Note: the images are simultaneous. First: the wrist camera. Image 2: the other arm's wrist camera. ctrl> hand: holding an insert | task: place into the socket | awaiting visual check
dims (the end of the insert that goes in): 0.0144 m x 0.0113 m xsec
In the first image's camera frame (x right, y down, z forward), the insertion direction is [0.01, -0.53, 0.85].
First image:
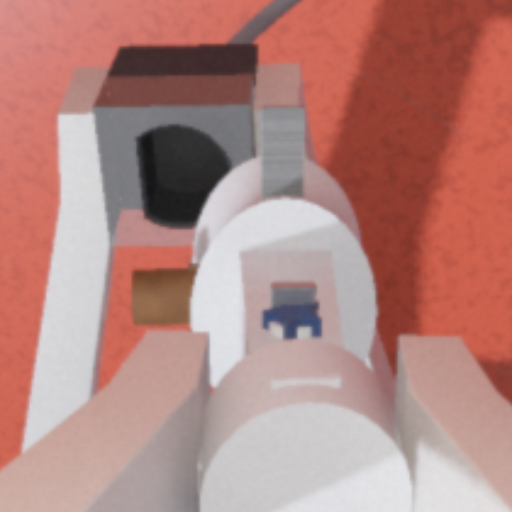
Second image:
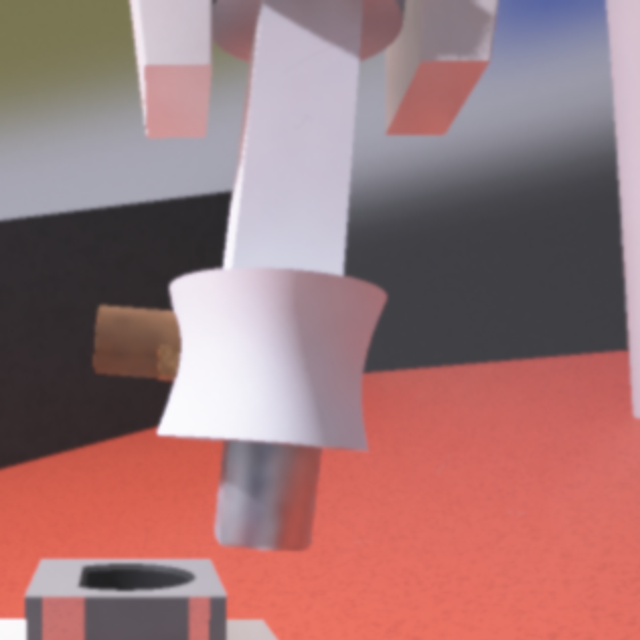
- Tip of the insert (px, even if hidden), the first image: (274, 230)
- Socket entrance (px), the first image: (177, 178)
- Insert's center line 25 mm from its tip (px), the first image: (282, 302)
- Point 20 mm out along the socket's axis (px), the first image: (162, 238)
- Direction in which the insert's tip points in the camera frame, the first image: [-0.07, -0.47, 0.88]
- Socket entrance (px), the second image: (125, 576)
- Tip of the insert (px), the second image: (250, 543)
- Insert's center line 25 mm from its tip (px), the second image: (271, 332)
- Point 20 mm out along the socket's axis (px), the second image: (125, 418)
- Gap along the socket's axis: 5.4 mm
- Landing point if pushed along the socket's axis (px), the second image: (249, 587)
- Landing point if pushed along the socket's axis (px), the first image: (275, 214)
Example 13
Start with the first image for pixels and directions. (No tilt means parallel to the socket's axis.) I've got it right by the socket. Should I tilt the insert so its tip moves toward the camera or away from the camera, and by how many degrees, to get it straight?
Tip toward the camera, 5°
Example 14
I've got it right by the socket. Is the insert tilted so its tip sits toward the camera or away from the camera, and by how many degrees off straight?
Tip away from the camera, 5°
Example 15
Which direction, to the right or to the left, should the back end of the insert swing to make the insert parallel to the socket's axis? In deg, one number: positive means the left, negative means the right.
4
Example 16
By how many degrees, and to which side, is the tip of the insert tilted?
4° to the left
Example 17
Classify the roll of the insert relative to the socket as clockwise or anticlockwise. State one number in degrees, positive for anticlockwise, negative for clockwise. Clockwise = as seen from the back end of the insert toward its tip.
-2
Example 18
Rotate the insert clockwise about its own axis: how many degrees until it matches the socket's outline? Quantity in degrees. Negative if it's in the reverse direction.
-2
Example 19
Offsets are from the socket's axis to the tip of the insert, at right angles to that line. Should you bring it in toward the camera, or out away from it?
In toward the camera
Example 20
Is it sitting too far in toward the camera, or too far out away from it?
Too far out away from it
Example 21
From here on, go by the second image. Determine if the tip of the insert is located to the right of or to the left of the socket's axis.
Right
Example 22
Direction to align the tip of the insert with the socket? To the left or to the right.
Left
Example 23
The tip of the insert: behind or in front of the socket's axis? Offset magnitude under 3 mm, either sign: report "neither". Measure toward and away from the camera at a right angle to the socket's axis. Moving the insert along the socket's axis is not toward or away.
In front
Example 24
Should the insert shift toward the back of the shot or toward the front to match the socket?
Toward the back
